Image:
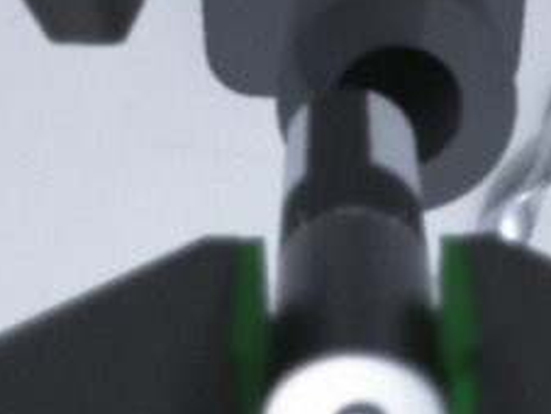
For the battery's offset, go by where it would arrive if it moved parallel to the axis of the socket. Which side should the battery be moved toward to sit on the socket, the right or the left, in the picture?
right
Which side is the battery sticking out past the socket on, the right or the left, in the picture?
left
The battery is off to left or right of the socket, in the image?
Left
